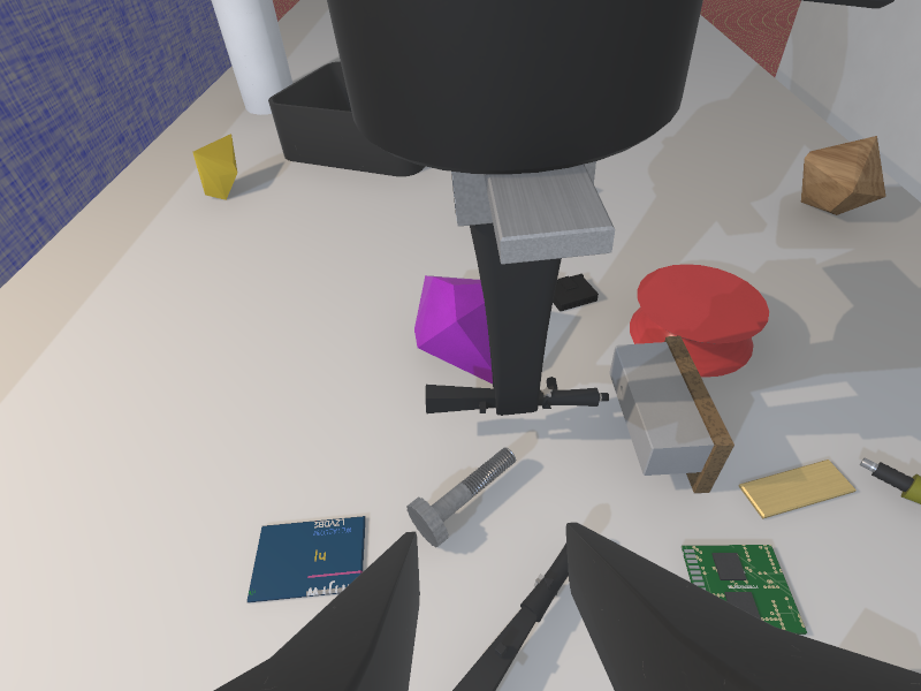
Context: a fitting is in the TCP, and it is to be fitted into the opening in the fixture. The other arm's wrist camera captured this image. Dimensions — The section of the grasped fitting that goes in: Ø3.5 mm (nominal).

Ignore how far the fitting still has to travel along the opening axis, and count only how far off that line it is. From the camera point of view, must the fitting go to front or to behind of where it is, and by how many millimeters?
To behind, 3.7 mm

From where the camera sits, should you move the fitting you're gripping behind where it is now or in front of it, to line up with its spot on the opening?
Behind

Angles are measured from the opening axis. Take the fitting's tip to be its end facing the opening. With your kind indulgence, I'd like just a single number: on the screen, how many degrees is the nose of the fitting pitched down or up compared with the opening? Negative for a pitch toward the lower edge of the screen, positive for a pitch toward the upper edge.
-3°

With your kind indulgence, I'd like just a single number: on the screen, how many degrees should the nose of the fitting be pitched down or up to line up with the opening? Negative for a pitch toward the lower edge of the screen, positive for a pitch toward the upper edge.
+3°

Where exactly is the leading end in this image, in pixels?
(608,397)

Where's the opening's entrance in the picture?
(621,390)

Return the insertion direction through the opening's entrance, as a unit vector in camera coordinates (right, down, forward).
[1.00, -0.06, 0.00]

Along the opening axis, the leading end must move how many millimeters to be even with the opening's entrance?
7.1 mm

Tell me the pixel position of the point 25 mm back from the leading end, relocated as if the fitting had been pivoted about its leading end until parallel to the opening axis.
(549,400)

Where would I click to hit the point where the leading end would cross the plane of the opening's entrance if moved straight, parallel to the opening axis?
(624,395)
